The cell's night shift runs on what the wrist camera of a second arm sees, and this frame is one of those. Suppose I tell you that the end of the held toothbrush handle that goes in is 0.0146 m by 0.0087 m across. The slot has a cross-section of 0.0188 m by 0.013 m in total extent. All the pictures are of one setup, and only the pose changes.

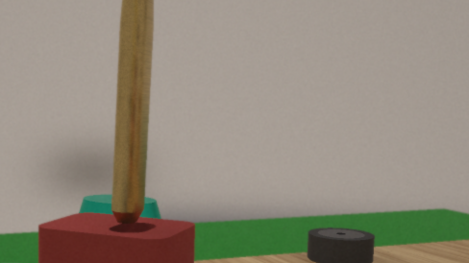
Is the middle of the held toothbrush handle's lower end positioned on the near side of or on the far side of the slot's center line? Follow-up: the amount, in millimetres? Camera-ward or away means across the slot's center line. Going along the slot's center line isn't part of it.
2 mm to the near side
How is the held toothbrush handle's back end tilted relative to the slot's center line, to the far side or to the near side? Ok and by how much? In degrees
1° to the far side
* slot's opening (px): [132, 227]
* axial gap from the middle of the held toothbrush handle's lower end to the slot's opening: 2 mm

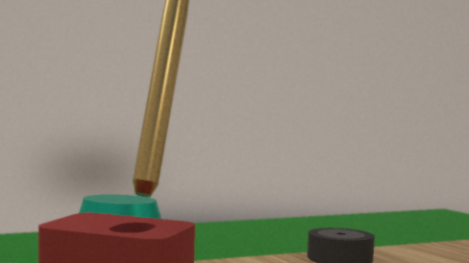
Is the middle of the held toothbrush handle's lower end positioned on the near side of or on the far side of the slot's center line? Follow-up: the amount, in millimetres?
8 mm to the far side
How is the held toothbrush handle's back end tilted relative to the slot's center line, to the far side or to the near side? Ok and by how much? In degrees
16° to the far side
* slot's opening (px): [132, 227]
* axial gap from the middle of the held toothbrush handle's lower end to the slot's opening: 10 mm

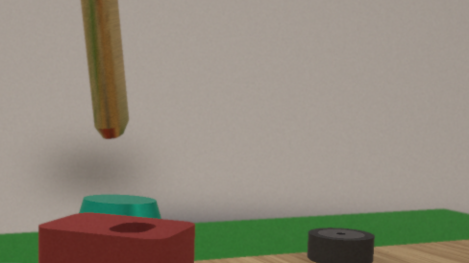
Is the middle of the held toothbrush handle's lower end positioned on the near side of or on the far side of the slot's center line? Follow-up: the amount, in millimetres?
4 mm to the near side
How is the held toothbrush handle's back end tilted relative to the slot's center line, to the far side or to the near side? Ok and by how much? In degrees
11° to the near side
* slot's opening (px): [132, 227]
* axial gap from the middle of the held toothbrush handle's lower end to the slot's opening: 30 mm

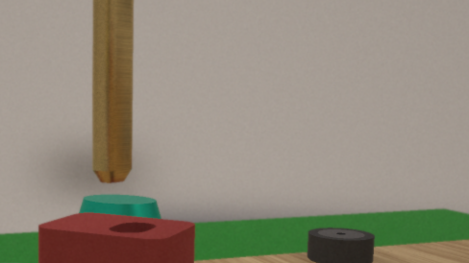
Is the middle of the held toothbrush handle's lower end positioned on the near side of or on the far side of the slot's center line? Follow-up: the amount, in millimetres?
6 mm to the near side
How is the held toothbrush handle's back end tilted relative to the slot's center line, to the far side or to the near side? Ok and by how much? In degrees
0°
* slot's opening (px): [132, 227]
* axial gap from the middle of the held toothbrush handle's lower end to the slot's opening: 16 mm
